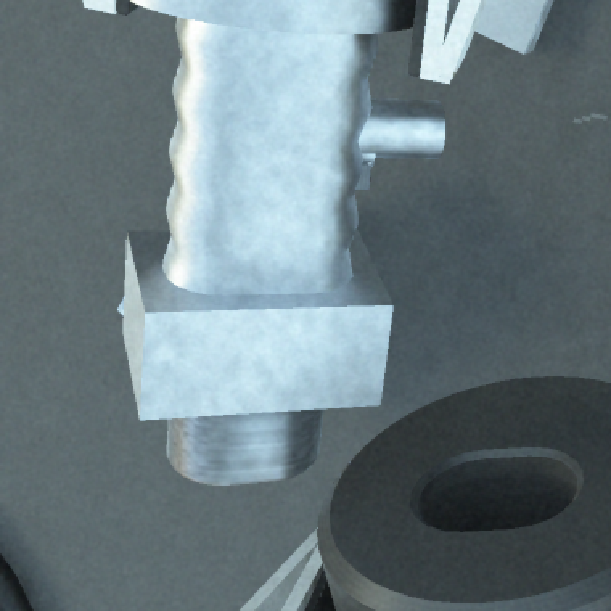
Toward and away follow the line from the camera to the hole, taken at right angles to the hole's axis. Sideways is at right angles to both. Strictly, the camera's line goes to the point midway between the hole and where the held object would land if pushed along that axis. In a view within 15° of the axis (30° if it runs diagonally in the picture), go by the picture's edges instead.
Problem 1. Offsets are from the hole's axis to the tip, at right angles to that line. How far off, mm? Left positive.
29.0 mm

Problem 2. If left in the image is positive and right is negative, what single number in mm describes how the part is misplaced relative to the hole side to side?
+29.0 mm

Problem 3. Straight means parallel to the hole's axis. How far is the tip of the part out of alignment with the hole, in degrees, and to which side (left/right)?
17.0 degrees, left

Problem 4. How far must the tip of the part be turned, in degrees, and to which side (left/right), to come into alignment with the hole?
17.0 degrees, right

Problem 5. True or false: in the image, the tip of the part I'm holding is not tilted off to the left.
False

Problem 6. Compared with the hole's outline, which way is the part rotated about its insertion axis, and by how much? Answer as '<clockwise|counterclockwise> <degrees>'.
counterclockwise 26.0

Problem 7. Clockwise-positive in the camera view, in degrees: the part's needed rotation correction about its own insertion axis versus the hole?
26.0°

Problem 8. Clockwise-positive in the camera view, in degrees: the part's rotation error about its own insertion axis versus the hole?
-26.0°
